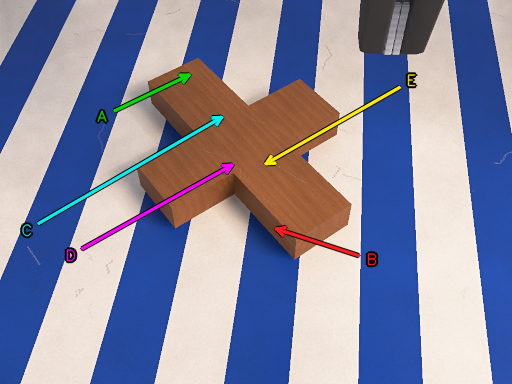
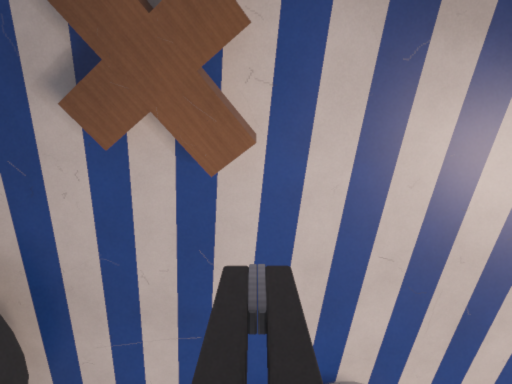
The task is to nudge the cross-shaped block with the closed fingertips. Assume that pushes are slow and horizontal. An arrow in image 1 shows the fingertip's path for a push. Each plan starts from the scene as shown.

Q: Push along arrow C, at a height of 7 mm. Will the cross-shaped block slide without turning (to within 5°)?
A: No.

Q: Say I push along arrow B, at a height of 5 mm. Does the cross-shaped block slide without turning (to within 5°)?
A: No

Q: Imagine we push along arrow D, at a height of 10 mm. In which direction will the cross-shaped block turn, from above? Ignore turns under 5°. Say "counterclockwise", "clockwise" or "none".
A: counterclockwise
